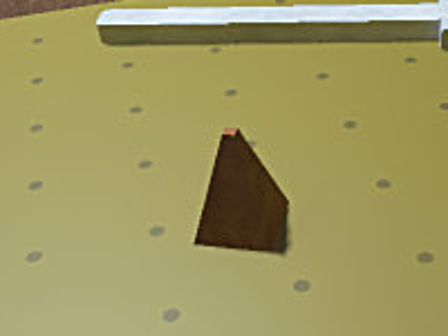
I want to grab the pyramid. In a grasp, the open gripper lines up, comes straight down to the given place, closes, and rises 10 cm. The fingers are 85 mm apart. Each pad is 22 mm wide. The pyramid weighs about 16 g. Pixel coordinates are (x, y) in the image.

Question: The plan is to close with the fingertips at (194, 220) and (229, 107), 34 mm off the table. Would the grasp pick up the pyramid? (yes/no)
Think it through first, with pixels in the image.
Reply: Way in: clear.
The fingers overlap it by 17 mm from their tips.
Width at the pads: 15 mm
Once gripped, the pads press on it about 20° from head-on.
Weight: about 16 g
Center of mass: (239, 197), 4 mm horizontally from the middle of where it's gripped
The pads can hold that.
Answer: yes
